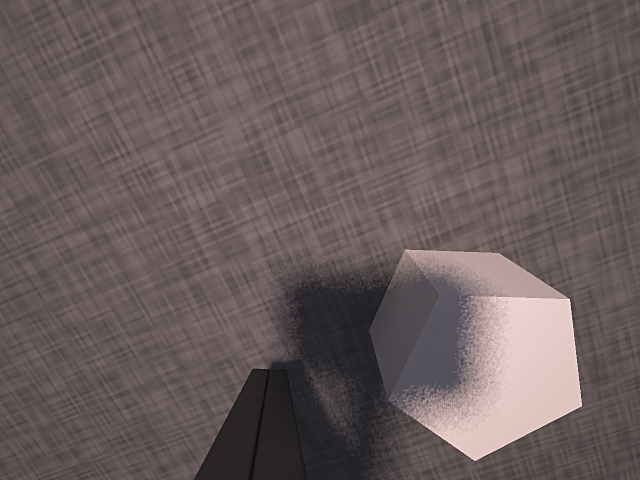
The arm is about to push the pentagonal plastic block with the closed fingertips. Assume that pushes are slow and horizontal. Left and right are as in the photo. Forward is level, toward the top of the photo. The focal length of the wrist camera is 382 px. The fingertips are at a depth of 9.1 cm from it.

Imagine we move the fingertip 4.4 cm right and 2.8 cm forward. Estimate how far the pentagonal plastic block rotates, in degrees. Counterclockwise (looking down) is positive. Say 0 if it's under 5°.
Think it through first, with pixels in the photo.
The push goes from (270, 389) to (468, 277).
In the photo, it goes mostly right.
The center of mass is at (463, 338). Projected to the push's height, it's at (467, 343).
The push's line passes above the center of mass.
Pushing right, above the center of mass, turns it clockwise.
Answer: -34

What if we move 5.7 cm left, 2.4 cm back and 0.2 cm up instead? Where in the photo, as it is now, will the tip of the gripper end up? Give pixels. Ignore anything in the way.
(44, 479)

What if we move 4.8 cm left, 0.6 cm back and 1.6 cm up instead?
(25, 466)

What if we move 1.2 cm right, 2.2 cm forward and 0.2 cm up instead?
(321, 310)

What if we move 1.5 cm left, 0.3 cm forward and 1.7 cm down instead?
(221, 341)

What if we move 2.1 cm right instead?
(360, 389)
